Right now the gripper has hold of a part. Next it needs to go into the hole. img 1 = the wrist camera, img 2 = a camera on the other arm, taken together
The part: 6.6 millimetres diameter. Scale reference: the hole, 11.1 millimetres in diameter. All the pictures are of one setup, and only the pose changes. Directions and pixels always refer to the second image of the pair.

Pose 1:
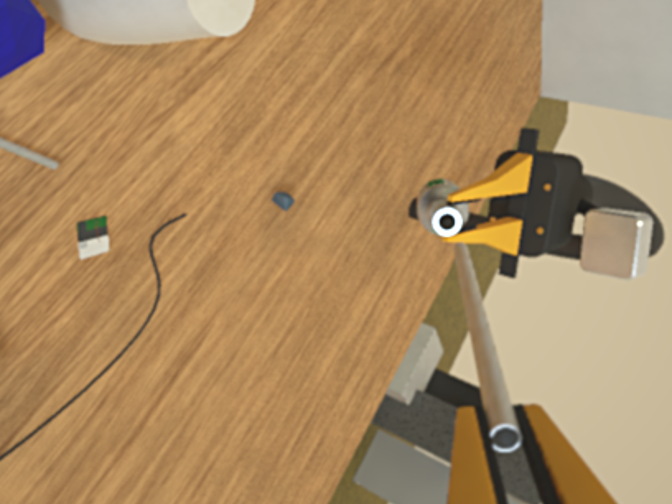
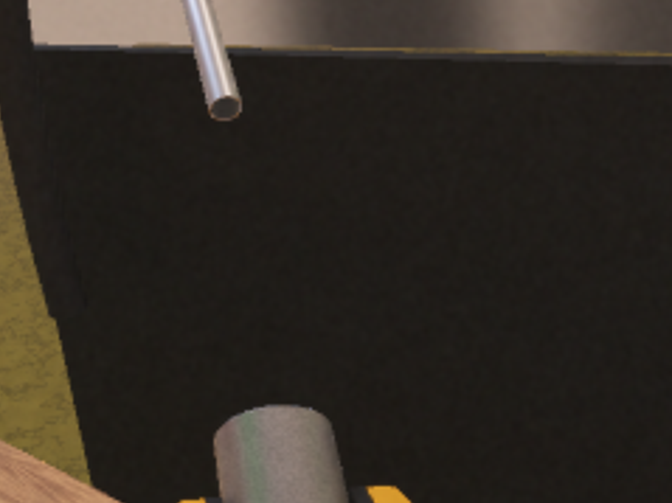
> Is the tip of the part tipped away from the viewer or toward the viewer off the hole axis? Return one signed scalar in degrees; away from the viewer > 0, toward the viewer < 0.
-1
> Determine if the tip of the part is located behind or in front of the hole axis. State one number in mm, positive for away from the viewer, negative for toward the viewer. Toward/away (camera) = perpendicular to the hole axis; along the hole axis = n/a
-1

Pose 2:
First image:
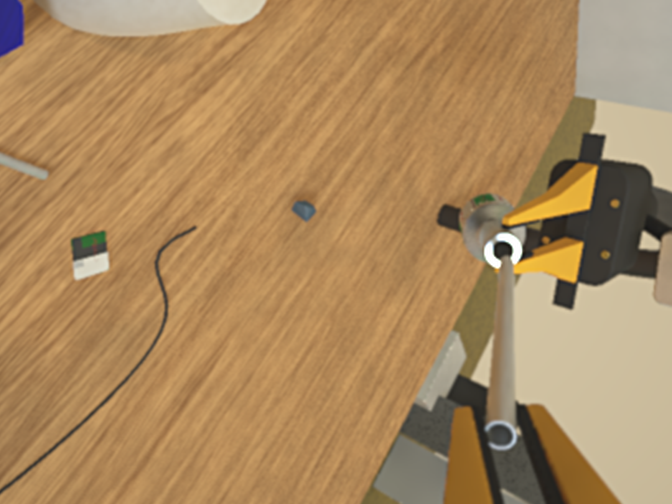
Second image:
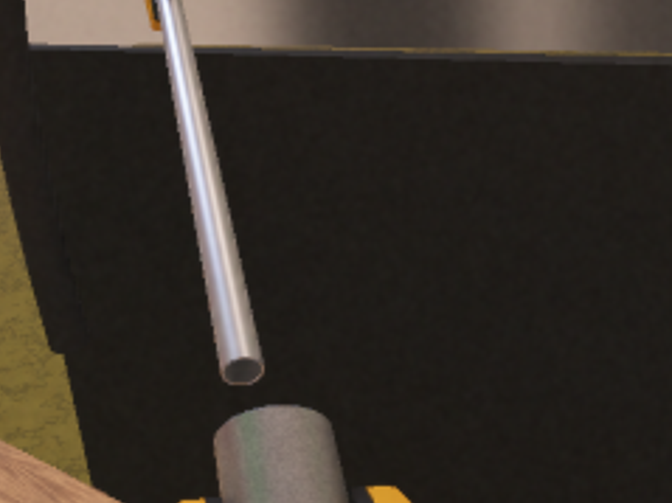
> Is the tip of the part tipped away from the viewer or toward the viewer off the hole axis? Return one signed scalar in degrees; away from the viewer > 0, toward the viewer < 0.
-8
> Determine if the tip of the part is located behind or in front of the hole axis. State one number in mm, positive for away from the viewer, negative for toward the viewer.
-1

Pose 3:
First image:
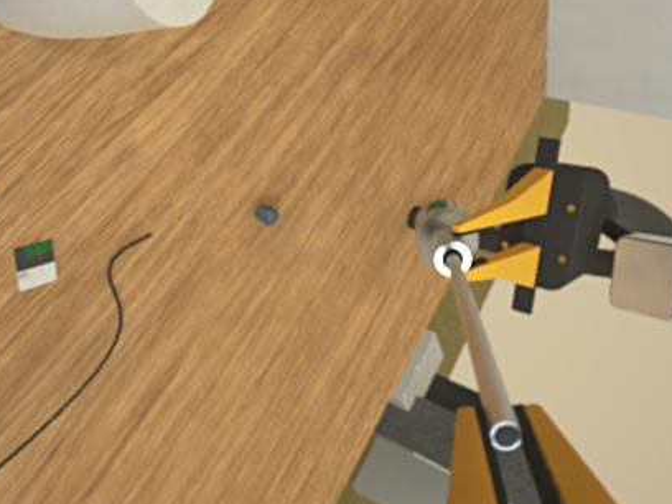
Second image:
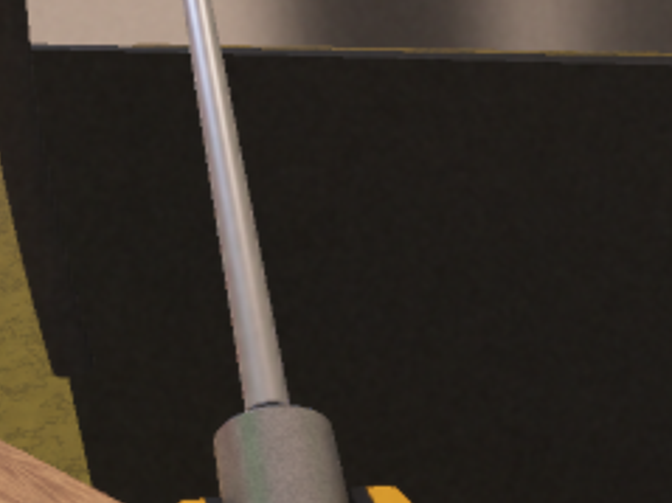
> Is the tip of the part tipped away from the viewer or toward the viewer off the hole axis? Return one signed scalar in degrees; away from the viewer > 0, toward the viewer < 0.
0
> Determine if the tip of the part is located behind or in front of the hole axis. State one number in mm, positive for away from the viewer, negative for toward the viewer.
0

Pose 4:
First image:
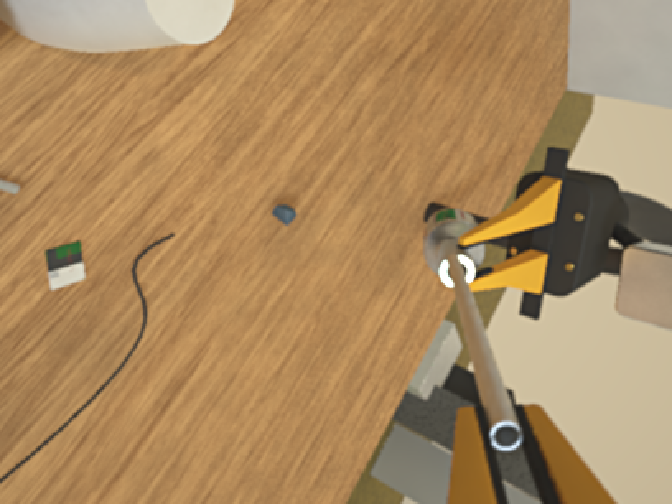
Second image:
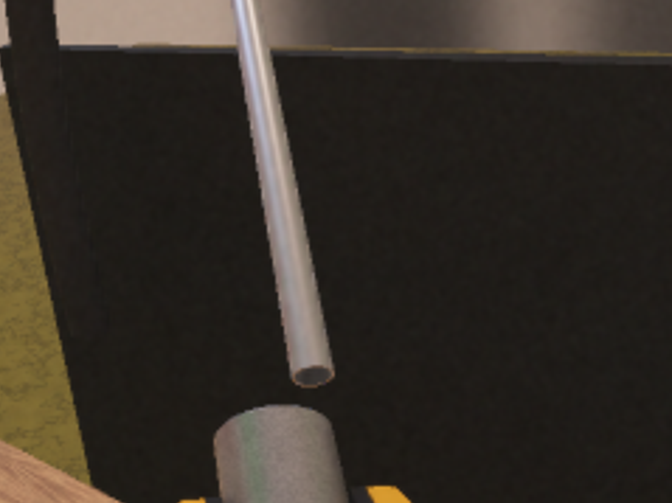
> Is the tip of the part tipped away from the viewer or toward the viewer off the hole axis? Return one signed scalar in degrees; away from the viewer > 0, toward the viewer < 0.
2
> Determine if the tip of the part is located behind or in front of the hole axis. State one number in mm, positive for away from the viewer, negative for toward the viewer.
5

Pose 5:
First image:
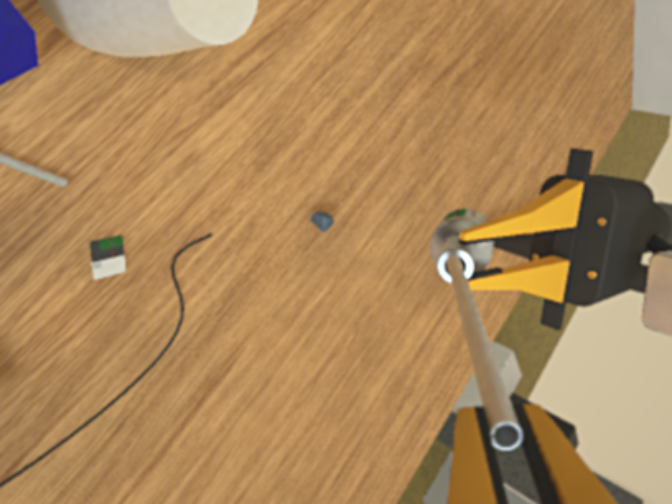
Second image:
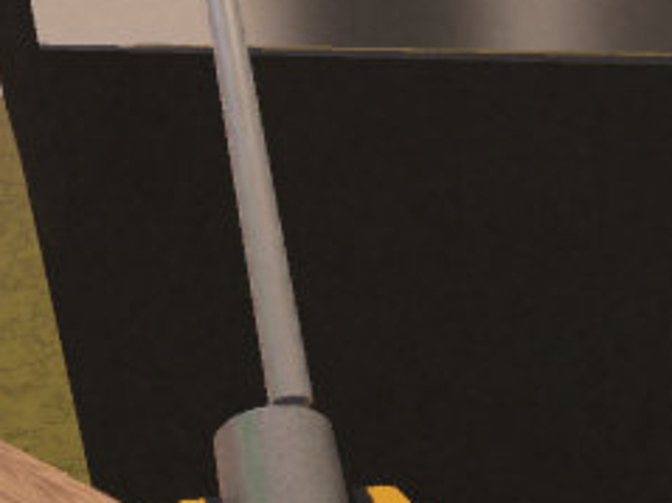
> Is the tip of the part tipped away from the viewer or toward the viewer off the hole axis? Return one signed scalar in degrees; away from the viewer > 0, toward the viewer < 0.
10
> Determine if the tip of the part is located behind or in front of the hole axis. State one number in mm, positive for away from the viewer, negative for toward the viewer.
1

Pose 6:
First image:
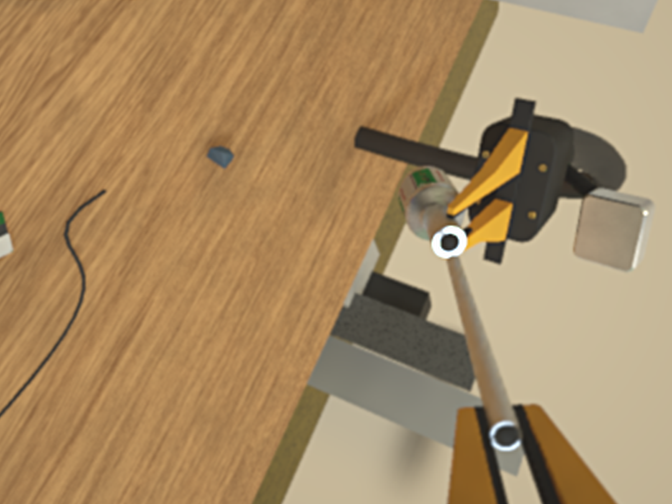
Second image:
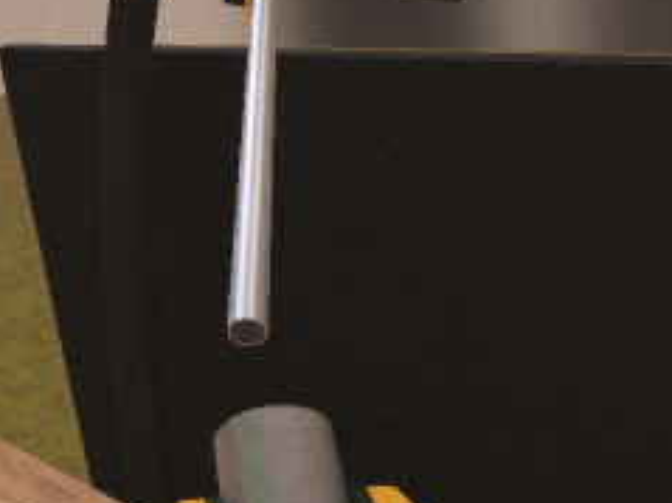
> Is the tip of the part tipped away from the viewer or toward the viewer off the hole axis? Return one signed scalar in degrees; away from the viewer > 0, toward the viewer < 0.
-11
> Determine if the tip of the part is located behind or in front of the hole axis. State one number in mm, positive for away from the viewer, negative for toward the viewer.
2
